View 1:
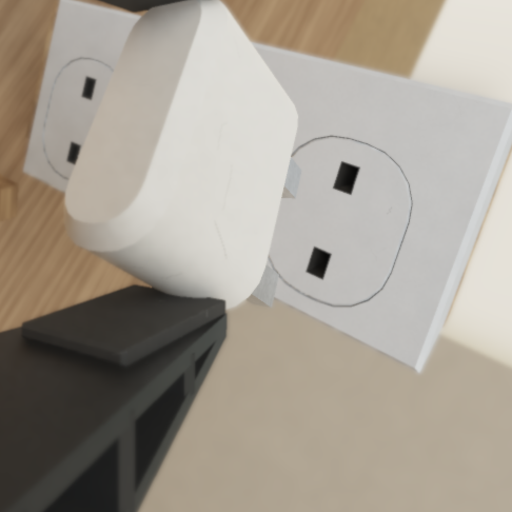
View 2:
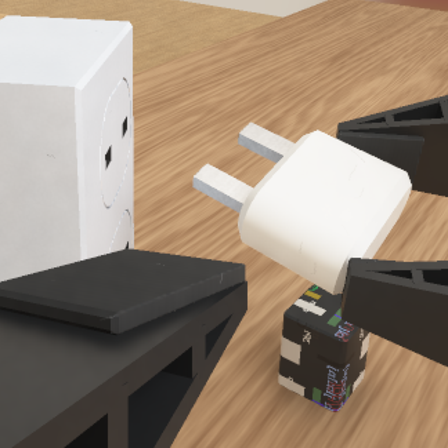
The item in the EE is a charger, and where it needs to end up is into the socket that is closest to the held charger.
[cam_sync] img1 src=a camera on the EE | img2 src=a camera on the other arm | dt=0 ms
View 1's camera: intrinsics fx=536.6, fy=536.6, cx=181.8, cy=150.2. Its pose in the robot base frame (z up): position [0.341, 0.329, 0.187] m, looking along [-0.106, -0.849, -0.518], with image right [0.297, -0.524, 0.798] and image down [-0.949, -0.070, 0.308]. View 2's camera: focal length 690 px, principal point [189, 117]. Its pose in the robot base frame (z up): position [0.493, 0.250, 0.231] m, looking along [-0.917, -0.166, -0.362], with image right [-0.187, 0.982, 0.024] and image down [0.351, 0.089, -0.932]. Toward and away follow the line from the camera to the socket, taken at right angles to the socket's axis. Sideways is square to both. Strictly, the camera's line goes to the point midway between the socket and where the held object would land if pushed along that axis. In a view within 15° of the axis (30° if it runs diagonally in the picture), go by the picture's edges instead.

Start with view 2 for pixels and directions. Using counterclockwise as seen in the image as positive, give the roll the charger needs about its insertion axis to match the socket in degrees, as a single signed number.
-17.8
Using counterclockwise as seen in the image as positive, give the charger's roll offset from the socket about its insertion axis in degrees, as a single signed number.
17.8
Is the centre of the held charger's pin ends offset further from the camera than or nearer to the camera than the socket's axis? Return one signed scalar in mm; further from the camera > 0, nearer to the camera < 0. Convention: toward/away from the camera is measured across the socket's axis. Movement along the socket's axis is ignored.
0.5
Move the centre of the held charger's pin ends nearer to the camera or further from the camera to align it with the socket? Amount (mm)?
nearer, 0.5 mm
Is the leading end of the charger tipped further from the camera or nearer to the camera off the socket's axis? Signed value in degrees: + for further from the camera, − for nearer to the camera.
20.5
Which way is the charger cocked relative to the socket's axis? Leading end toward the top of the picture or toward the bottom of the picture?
up
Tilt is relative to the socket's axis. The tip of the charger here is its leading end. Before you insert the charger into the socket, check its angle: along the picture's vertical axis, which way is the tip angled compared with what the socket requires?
Up
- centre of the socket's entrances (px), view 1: [332, 221]
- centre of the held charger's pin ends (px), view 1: [279, 235]
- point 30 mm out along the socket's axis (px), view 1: [284, 238]
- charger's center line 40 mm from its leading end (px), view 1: [167, 130]
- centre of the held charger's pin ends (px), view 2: [221, 152]
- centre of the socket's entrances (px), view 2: [117, 141]
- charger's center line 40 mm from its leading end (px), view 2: [352, 220]
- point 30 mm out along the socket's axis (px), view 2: [223, 148]
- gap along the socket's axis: 29.5 mm
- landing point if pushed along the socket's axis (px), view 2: [117, 145]
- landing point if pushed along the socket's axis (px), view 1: [327, 218]
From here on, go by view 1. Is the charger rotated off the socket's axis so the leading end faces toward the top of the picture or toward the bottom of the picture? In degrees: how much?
down, 28.6°
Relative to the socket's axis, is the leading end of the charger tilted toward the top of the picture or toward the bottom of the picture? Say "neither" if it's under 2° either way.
down
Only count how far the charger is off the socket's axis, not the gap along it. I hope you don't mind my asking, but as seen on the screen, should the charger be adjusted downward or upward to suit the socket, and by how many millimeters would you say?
Downward, 0.9 mm
